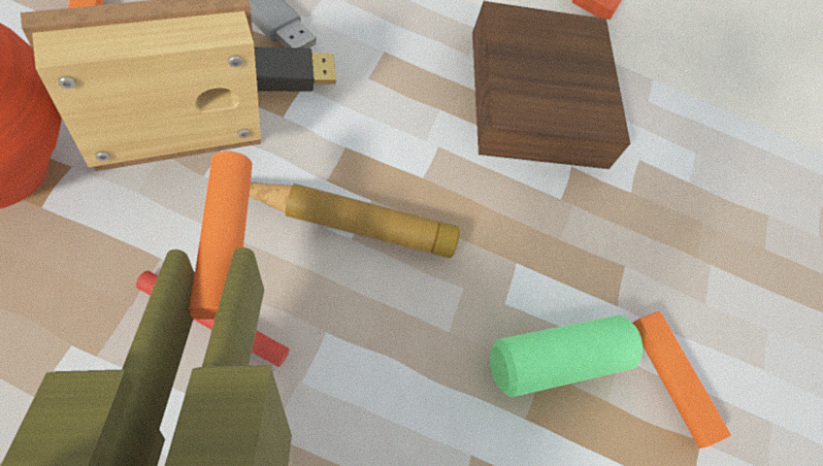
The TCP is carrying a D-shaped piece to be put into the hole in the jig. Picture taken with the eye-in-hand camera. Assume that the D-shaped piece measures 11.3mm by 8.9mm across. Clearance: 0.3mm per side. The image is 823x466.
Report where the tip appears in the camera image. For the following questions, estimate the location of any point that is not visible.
x=232, y=161
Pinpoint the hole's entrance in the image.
x=217, y=102
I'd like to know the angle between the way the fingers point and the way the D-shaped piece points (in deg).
20°
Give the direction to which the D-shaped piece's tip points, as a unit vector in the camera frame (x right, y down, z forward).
[-0.03, -0.89, 0.46]
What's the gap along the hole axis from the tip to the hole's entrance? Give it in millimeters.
24 mm
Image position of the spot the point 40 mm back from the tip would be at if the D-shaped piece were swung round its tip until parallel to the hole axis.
x=263, y=288
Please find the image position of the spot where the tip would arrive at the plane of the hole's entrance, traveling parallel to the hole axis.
x=215, y=95
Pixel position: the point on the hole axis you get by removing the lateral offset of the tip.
x=233, y=168
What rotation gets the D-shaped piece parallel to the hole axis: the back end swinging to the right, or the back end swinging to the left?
Right
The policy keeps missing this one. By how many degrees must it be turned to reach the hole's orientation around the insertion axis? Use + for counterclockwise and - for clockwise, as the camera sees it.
-11°
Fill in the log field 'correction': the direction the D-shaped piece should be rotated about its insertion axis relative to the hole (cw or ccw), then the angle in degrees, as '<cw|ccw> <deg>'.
cw 11
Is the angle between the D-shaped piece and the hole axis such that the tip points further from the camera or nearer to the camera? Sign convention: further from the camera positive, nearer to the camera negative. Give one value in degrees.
1
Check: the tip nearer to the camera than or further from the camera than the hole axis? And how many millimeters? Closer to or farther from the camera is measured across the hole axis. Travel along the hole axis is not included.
Nearer, 3 mm
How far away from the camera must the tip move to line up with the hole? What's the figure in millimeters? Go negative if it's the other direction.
3
